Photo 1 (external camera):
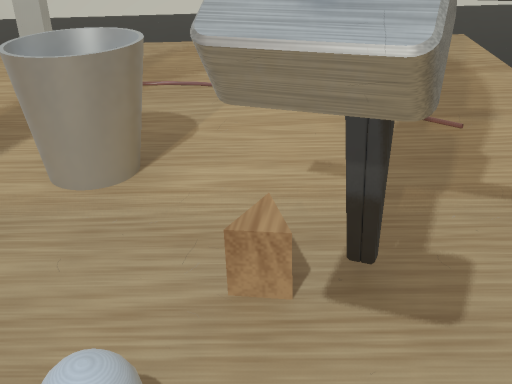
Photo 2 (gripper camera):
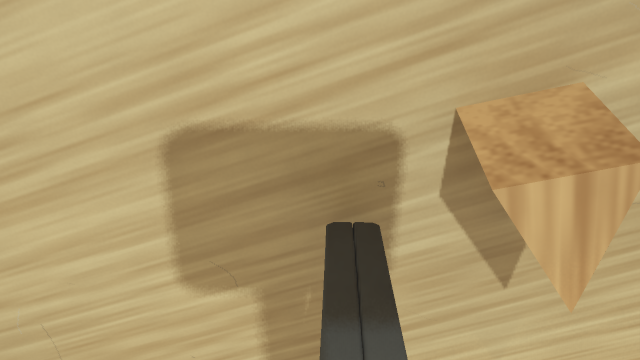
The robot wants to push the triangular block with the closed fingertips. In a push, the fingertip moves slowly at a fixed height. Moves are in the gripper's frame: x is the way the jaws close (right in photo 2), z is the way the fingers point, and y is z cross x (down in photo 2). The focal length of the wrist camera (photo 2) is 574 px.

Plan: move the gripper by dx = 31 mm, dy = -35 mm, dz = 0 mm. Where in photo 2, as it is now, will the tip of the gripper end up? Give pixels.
[490, 114]

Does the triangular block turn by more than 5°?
Yes.

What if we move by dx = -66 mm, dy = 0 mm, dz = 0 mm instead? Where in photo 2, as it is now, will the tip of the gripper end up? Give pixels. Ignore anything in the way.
[105, 229]
